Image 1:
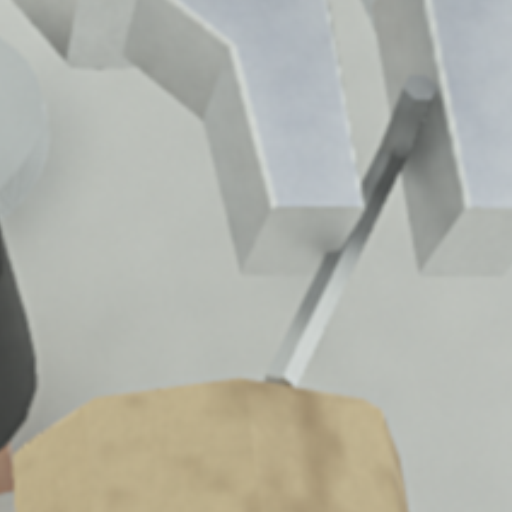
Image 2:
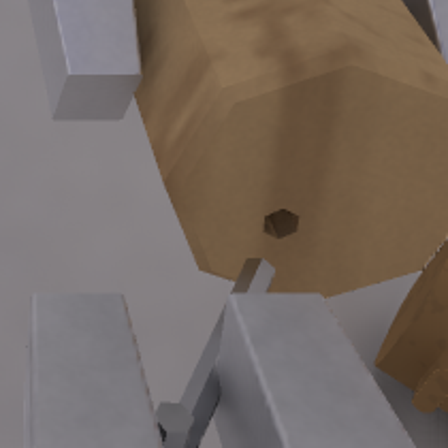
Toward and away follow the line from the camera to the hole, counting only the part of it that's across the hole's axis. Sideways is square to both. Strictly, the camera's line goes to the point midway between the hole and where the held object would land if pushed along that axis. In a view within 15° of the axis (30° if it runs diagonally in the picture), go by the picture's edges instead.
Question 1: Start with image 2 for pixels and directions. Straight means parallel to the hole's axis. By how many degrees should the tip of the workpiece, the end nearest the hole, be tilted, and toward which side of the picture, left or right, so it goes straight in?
29.8° to the left

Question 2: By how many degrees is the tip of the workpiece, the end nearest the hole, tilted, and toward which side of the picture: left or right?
29.8° to the right

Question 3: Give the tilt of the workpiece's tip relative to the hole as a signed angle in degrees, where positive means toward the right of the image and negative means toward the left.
+29.8°

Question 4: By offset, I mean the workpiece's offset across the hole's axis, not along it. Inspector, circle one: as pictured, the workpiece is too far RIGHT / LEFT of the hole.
Left

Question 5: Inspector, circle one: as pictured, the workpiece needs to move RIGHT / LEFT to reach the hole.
Right
